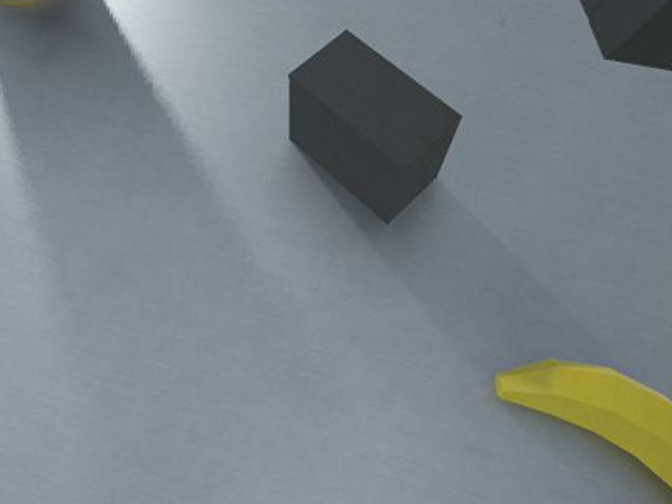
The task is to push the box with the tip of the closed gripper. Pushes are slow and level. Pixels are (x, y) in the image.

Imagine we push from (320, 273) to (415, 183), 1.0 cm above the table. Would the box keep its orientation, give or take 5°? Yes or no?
No
